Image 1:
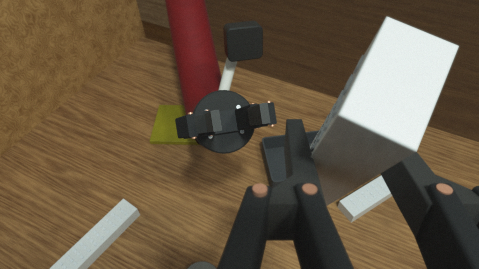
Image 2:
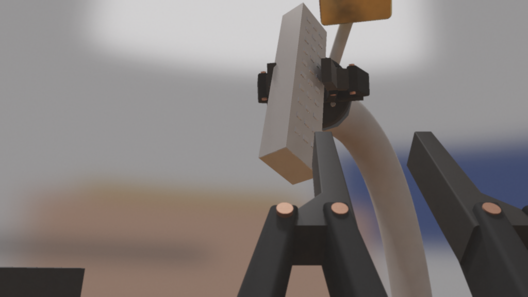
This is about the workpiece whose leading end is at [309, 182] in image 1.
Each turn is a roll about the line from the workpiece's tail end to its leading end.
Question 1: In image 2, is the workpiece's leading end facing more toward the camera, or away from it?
Toward
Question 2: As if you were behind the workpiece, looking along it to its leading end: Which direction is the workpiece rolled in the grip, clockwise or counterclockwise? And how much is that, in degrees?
Clockwise, 28°
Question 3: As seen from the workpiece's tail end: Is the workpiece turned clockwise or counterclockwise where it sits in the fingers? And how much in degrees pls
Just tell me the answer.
Clockwise, 28°
